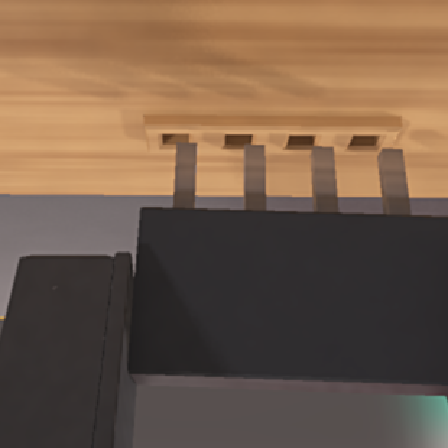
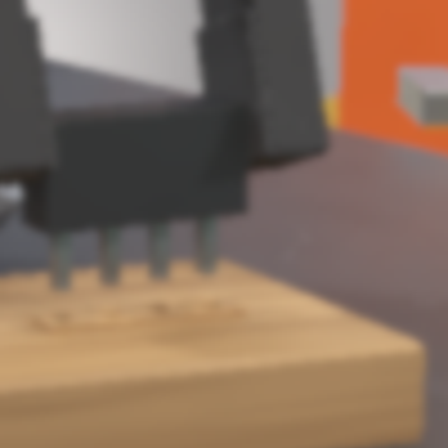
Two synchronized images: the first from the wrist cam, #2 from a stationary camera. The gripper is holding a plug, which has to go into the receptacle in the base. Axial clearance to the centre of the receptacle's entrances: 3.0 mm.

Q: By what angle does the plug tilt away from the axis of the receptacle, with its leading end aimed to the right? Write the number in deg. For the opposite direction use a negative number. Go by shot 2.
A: 1.5
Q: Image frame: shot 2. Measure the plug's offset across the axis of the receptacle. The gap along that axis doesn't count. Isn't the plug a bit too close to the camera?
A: No
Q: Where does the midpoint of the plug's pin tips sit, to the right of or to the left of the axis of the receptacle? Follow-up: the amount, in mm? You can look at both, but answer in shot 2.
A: 0.7 mm left
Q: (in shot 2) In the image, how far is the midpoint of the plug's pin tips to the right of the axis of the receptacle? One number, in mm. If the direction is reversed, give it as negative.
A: -0.7
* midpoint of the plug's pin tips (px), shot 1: (288, 149)
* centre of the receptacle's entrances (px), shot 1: (270, 142)
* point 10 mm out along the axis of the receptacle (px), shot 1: (274, 217)
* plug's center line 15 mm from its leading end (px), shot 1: (292, 275)
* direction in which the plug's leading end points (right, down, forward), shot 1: [0.03, -0.87, 0.49]
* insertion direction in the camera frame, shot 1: [0.01, -0.87, 0.49]
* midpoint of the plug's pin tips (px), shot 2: (134, 281)
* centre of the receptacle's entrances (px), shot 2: (138, 308)
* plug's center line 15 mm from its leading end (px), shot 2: (134, 181)
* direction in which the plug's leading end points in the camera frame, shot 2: [0.02, 0.99, 0.14]
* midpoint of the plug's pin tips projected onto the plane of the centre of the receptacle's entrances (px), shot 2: (134, 301)
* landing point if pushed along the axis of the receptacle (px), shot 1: (286, 127)
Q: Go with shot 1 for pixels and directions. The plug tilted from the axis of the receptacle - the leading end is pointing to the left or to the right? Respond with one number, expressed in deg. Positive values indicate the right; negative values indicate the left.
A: 1.4
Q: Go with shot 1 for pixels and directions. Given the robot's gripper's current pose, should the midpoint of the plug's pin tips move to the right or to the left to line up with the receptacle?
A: left
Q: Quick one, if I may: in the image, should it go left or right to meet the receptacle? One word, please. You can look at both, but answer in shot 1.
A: left
